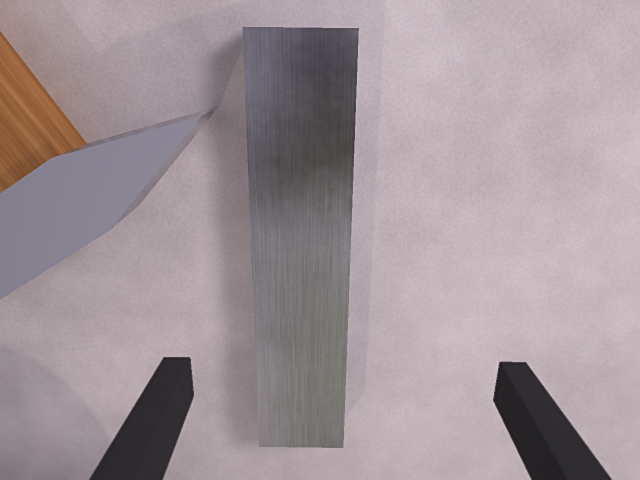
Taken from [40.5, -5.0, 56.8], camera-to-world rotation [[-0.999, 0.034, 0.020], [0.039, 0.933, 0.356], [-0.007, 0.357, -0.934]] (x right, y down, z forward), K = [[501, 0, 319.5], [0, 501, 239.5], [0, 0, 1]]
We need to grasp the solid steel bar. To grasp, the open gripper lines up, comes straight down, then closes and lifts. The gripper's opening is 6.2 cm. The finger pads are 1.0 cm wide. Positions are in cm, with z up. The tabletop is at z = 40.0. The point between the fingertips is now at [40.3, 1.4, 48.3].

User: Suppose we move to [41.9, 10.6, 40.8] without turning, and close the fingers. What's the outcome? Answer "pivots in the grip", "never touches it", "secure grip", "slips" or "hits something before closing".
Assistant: never touches it
